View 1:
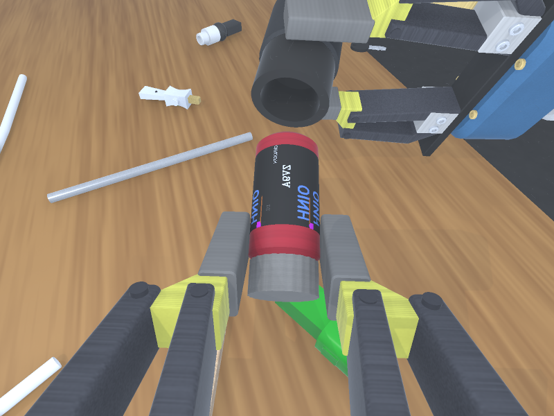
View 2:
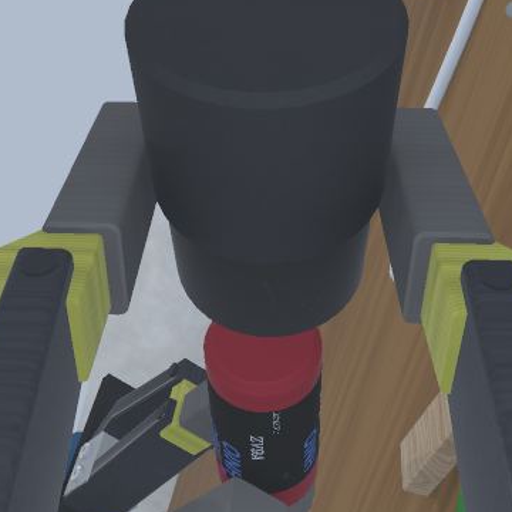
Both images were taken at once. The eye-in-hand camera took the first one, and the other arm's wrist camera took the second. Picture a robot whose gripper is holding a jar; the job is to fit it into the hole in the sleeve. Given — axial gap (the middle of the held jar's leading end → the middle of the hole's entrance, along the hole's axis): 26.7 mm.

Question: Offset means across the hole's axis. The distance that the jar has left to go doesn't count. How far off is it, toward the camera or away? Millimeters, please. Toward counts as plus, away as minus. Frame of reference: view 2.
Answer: +3.4 mm
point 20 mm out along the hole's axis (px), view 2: [270, 306]
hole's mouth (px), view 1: [289, 101]
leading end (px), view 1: [287, 147]
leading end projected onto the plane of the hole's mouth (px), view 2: [259, 265]

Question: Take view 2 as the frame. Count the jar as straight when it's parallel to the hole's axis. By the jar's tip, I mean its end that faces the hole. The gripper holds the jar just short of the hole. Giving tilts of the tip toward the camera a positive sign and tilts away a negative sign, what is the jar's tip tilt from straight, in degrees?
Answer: -9°

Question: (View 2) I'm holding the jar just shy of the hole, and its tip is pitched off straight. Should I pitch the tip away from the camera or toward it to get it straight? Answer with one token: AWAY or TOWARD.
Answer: TOWARD
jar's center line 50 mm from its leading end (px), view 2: [267, 463]
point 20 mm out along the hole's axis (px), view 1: [281, 135]
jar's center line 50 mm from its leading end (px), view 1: [283, 264]
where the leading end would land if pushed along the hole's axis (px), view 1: [297, 100]
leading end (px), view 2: [262, 337]
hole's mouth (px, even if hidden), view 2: [269, 251]
